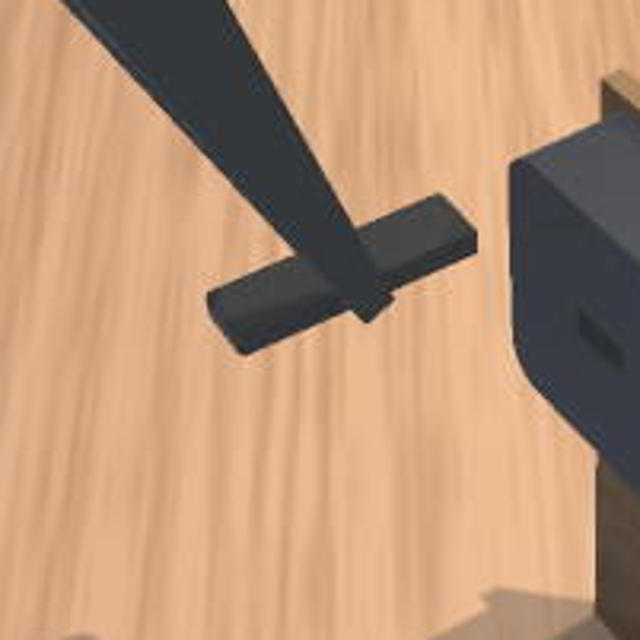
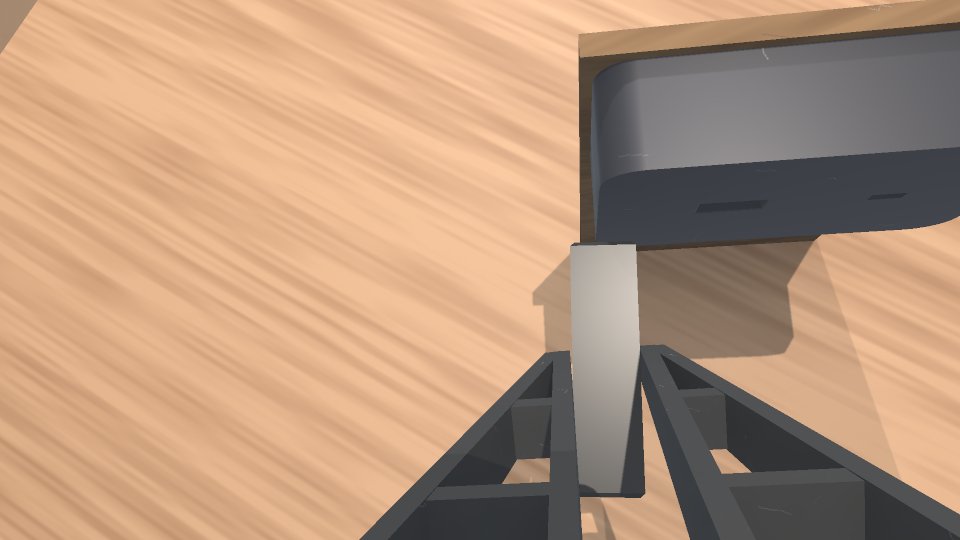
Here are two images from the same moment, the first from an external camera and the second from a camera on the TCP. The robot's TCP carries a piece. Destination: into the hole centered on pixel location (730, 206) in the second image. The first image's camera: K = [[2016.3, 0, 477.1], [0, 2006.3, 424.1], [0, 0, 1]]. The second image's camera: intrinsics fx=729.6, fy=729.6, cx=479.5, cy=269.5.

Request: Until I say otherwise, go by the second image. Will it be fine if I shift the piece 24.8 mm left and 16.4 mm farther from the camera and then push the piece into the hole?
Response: Not yet. That move goes the wrong way. Tilt the piece's tail end 2 deg right, pivoting on its tip. Shift the piece 24.8 mm right and 16.4 mm farther from the camera. Then guide it straight in.
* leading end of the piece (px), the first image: (461, 221)
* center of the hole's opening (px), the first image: (599, 342)
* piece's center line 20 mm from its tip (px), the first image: (358, 266)
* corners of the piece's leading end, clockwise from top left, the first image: (445, 196), (477, 230), (478, 245), (446, 212)
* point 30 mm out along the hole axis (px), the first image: (449, 417)
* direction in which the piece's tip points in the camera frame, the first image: [0.85, -0.41, 0.33]
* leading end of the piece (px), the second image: (602, 244)
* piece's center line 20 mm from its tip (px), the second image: (605, 350)
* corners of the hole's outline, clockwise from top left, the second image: (700, 204), (767, 199), (760, 209), (695, 213)
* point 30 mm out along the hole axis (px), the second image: (746, 354)
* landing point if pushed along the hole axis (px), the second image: (599, 196)
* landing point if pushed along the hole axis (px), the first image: (507, 199)
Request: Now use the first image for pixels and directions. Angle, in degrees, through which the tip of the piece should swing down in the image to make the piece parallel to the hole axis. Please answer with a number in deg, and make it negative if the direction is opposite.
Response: -1
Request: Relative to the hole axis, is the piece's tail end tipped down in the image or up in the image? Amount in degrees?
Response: 1 deg up
